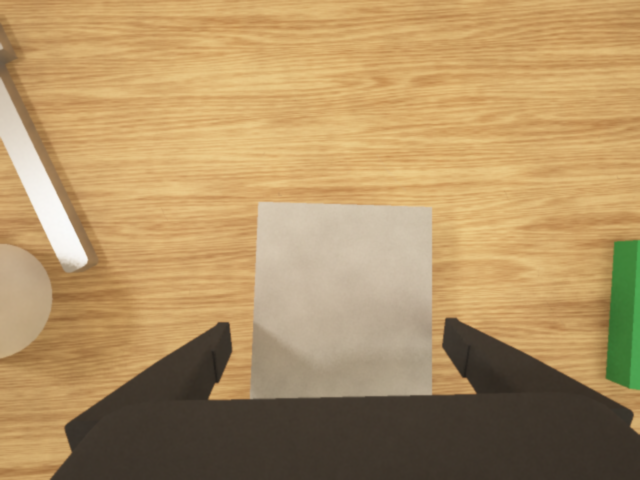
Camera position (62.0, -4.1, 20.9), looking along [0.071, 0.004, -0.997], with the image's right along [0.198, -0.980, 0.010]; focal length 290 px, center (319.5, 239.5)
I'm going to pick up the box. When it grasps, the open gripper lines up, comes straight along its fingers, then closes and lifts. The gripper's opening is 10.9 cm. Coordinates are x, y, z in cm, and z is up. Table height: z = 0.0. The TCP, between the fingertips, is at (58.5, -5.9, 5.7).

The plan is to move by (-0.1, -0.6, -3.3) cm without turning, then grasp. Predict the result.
It's held firmly, and lifts cleanly.

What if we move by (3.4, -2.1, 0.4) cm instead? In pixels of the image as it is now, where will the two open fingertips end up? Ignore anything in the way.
(284, 280) and (497, 276)

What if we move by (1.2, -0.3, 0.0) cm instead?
(242, 315) and (453, 311)

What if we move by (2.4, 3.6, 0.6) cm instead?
(167, 276) and (385, 272)
